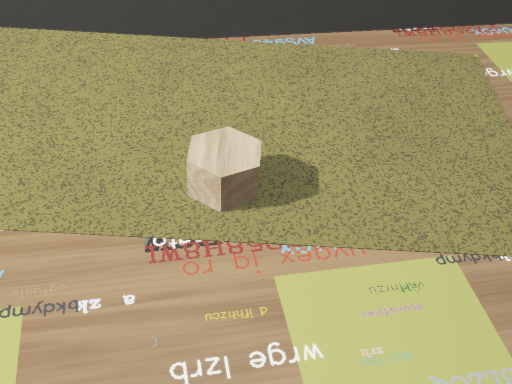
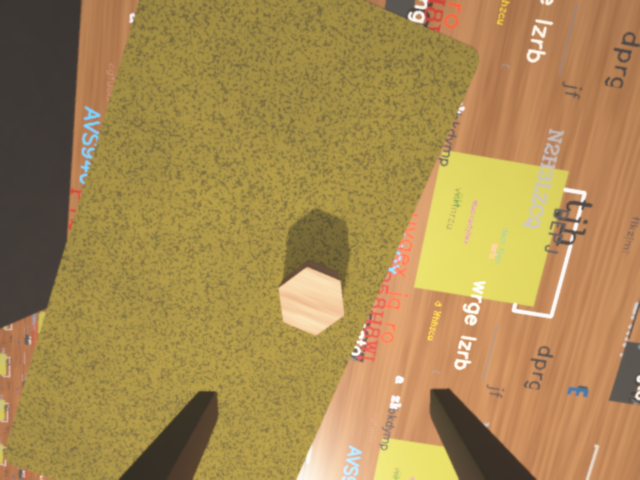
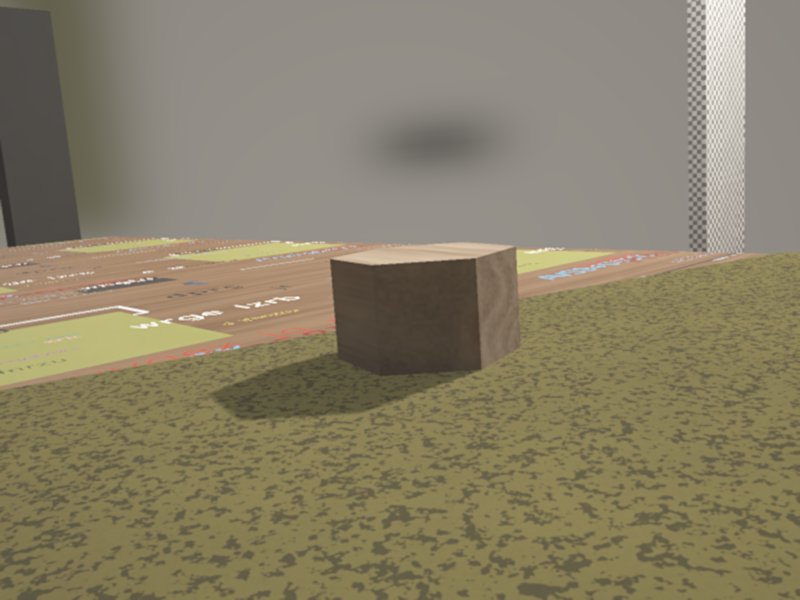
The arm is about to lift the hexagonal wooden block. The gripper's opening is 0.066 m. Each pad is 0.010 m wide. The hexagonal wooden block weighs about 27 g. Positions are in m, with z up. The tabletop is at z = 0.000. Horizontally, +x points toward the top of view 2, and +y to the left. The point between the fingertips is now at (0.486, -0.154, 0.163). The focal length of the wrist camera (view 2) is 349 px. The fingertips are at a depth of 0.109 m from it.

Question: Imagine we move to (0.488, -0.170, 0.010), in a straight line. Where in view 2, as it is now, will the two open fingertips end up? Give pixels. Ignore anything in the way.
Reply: (298, 276) and (387, 275)

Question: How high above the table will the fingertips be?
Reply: 0.010 m

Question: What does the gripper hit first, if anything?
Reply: The hexagonal wooden block
